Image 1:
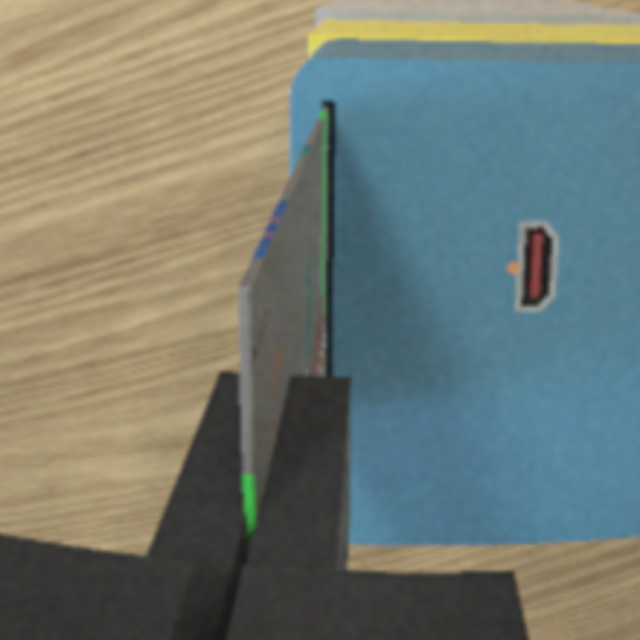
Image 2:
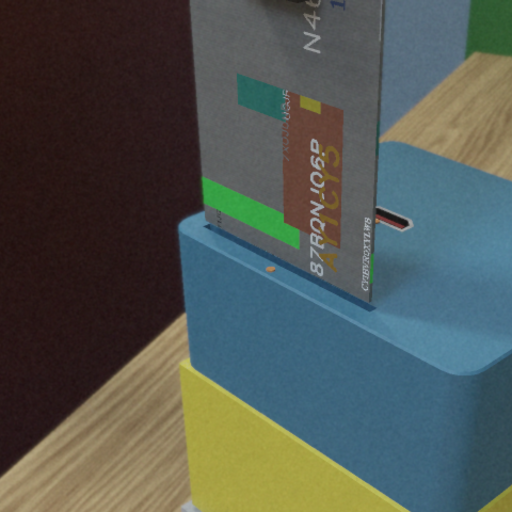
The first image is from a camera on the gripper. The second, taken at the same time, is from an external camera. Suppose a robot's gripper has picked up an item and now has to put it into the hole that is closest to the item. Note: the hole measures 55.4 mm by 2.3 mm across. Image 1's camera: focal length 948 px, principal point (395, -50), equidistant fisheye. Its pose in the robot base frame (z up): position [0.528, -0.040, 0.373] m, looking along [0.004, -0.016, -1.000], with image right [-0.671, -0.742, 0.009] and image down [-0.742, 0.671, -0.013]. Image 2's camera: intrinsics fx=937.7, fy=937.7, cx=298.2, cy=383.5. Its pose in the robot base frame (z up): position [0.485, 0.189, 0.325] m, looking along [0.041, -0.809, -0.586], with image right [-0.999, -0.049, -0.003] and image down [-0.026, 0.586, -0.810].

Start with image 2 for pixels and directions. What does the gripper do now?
It's lined up and straight, so slide it straight in.
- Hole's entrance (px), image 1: (326, 264)
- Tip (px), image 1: (323, 267)
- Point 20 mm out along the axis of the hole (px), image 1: (318, 306)
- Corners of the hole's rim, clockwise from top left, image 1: (321, 100), (336, 101), (332, 411), (318, 411)
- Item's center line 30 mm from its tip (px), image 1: (308, 336)
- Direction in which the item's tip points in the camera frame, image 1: [-0.01, 0.01, 1.00]
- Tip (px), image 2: (282, 258)
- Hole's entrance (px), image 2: (283, 264)
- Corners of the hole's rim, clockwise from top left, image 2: (202, 226), (210, 223), (377, 307), (369, 312)
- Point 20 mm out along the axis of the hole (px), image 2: (282, 181)
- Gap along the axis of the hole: 2 mm
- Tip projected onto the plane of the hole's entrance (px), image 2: (282, 264)
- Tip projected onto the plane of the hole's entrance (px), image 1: (324, 264)
